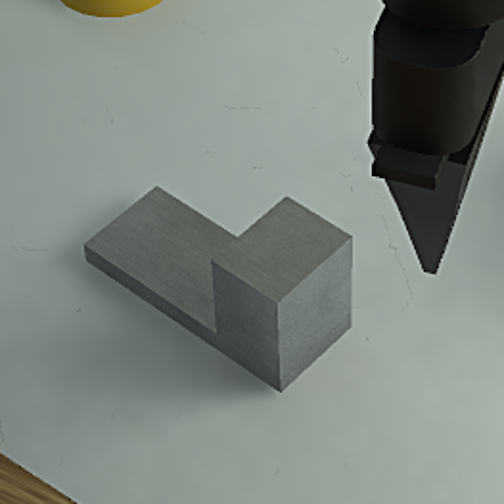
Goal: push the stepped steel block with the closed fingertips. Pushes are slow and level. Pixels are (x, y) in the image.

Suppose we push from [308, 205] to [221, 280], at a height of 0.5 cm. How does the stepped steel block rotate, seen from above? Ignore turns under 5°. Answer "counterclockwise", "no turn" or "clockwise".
counterclockwise
